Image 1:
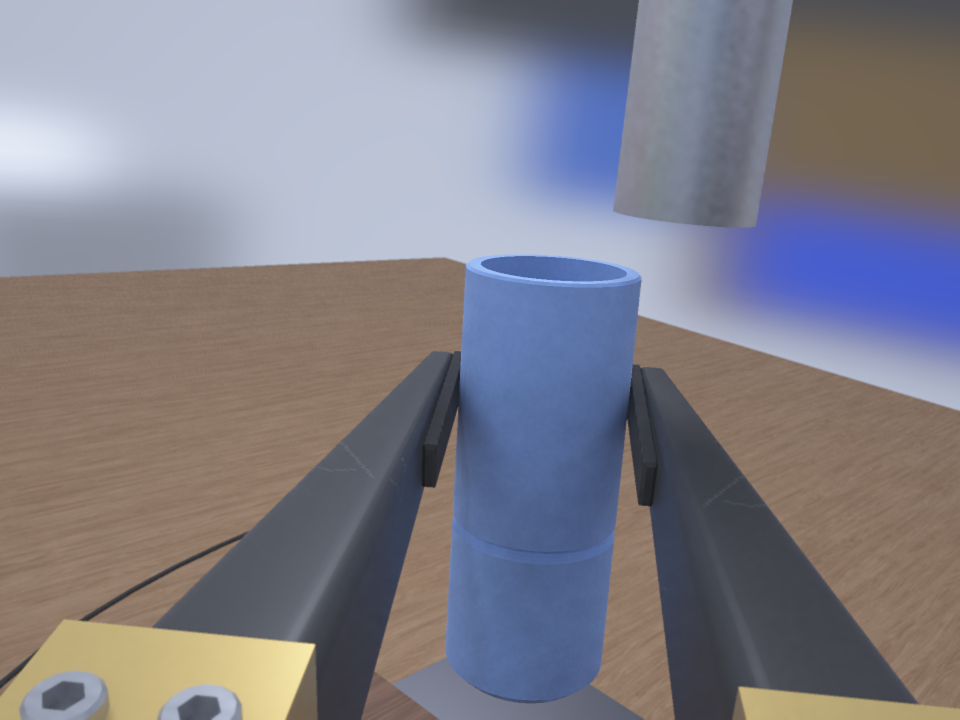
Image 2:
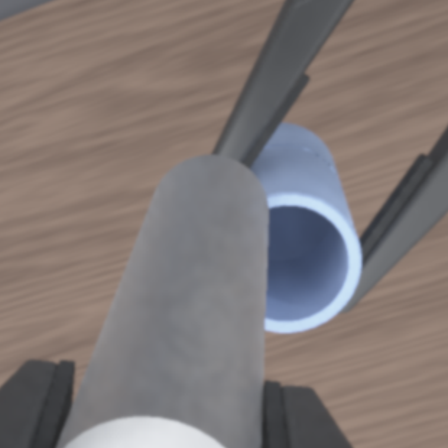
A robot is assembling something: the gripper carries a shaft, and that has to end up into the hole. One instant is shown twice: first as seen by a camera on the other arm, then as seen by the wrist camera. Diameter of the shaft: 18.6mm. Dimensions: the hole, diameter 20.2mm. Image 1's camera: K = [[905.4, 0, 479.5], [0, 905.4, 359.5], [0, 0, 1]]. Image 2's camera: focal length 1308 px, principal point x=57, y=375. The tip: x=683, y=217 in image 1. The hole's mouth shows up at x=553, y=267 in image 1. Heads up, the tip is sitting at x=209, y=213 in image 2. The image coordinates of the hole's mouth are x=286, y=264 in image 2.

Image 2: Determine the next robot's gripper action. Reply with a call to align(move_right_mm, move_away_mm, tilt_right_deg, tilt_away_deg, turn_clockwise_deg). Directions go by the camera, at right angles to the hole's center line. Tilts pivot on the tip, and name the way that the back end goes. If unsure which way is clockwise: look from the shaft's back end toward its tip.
align(12.2, 11.4, 2, 1, 0)
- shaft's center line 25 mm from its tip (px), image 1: x=712, y=17
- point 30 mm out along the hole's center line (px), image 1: x=571, y=38
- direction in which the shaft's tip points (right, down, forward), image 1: [-0.09, 0.96, 0.25]
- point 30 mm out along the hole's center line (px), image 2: x=294, y=324
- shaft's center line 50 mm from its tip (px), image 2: x=189, y=311
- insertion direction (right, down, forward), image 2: [0.13, -0.37, 0.92]
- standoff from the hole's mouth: 8 mm
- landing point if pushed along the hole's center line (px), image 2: x=210, y=200
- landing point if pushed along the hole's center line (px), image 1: x=676, y=278
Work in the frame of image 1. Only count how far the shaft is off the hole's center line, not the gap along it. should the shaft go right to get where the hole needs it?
no
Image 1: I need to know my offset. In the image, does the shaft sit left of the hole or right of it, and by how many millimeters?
Right of it, 17 mm
